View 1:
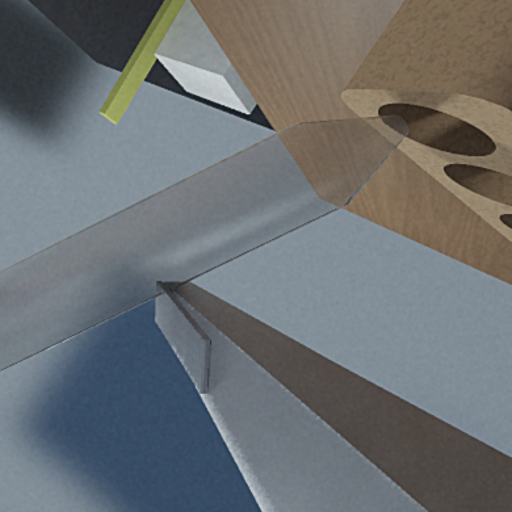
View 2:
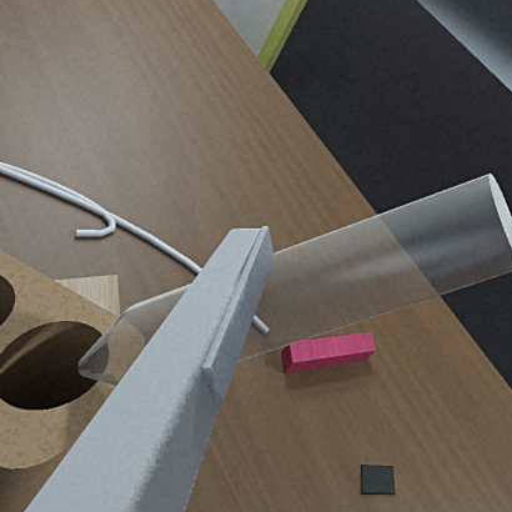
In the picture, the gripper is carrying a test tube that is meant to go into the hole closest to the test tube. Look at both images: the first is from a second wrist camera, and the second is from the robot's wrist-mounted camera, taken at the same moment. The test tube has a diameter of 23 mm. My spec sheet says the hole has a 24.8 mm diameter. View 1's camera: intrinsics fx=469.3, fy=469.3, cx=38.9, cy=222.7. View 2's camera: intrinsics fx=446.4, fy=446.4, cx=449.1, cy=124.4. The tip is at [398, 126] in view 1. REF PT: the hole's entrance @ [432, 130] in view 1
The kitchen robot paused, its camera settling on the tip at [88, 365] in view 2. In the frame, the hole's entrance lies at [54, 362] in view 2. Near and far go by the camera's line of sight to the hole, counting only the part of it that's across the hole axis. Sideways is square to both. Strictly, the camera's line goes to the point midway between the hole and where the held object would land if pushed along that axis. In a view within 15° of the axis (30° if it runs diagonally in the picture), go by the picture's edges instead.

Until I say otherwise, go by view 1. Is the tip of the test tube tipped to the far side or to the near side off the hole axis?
far side
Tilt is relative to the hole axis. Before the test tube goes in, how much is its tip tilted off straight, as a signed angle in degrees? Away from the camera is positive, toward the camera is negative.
+20°
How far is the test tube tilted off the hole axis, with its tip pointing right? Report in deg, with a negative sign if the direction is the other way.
26
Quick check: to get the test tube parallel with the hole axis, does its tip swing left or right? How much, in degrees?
26° left
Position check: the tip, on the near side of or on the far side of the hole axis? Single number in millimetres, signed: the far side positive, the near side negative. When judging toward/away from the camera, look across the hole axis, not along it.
-4.9
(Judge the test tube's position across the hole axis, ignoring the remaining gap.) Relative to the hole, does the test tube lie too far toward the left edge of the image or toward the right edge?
It lies too far toward the left edge.
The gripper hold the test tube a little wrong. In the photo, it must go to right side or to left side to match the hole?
Right side
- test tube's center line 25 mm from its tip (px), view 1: [300, 173]
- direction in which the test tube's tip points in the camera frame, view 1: [0.89, -0.45, -0.08]
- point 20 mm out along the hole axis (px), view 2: [71, 323]
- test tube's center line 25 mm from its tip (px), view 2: [160, 340]
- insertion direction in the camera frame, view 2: [-0.56, 0.73, 0.39]
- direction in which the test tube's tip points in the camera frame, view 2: [-0.92, 0.36, 0.16]
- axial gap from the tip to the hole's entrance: 3.6 mm
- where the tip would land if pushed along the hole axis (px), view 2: [85, 371]
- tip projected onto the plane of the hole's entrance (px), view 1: [407, 112]
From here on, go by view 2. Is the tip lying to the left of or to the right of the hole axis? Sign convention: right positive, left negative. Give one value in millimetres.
7.8
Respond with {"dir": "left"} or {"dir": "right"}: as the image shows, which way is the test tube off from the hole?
{"dir": "right"}
